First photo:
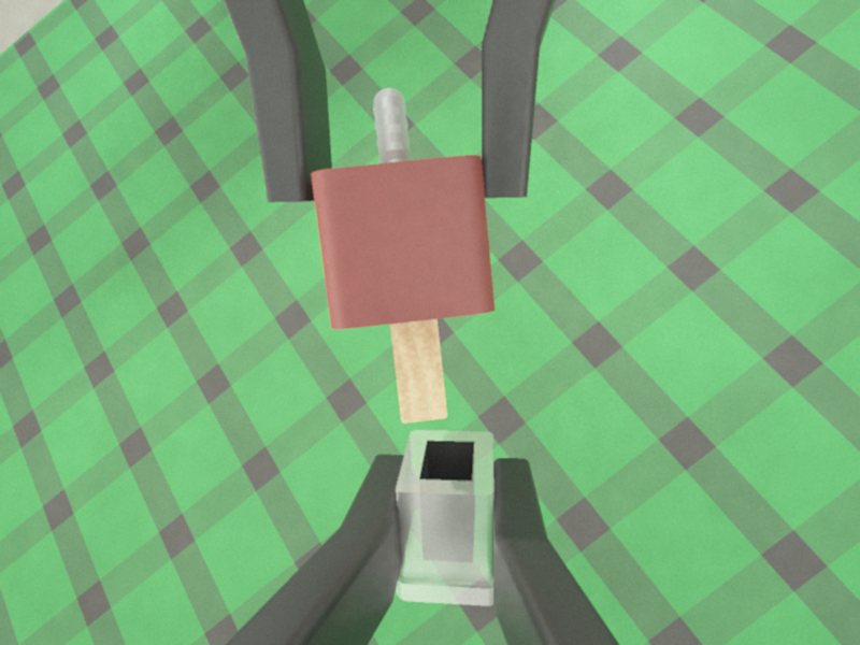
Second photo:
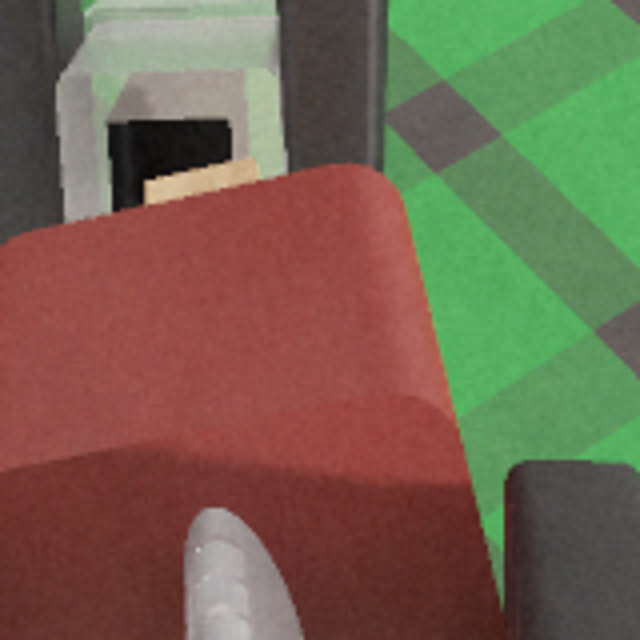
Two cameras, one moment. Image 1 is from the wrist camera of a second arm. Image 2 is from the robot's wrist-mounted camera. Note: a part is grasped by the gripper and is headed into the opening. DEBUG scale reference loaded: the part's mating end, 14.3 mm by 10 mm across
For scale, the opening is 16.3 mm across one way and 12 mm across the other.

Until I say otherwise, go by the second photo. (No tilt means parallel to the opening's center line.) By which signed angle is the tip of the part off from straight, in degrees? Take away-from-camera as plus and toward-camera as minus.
-10°

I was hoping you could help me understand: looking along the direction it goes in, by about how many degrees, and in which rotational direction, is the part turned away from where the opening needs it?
10° counterclockwise

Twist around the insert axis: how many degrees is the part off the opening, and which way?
10°, counterclockwise

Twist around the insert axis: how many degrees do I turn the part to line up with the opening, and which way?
10°, clockwise

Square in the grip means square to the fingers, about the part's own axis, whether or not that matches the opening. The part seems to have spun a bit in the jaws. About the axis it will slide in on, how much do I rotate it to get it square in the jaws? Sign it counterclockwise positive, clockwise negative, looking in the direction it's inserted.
-11°

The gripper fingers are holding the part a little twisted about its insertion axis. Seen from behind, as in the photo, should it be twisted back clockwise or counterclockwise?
Clockwise

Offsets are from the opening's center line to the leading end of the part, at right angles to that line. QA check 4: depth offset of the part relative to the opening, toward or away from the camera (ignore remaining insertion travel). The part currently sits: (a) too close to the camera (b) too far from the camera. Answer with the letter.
a

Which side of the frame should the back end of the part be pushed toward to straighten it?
Left

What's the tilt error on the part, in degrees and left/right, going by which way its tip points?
9° left

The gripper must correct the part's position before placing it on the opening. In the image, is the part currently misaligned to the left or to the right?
To the right

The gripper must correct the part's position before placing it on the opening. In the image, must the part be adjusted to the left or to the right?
To the left

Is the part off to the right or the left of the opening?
It's off to the right.
